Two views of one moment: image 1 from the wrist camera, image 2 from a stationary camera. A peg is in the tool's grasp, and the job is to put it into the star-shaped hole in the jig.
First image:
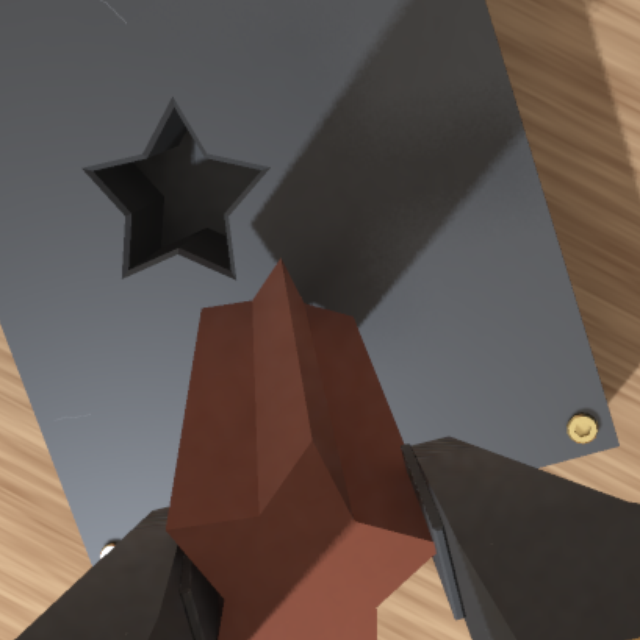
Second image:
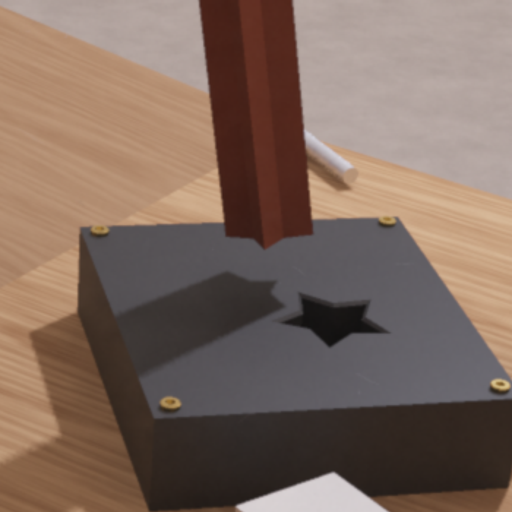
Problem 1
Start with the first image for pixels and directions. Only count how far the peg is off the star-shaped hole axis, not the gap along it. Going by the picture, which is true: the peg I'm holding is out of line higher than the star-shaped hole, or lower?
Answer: lower

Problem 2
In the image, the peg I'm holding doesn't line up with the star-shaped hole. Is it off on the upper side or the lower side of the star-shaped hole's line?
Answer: lower

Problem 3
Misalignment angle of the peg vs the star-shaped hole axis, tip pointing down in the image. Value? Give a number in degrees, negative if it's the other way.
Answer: 0.9

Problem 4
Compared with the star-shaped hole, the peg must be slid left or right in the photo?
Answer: Left

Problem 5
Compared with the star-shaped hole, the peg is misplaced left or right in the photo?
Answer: Right

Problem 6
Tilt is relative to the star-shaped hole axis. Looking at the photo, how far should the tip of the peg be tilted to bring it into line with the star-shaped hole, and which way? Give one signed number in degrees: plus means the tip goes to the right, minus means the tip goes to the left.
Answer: 9.8°

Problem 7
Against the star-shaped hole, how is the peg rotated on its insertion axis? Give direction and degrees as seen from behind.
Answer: Clockwise 4.4°

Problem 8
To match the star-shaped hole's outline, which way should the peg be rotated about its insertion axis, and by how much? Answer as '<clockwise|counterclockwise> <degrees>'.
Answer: counterclockwise 4.4
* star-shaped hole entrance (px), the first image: x=176, y=199
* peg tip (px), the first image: x=275, y=336
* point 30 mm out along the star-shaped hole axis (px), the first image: x=137, y=221
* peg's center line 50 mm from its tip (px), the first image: x=283, y=407
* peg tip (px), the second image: x=271, y=229
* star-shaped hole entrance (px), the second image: x=332, y=318
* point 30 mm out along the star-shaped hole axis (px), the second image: x=342, y=225
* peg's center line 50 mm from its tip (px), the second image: x=255, y=71
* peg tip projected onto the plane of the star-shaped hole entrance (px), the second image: x=267, y=278
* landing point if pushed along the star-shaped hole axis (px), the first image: x=288, y=318
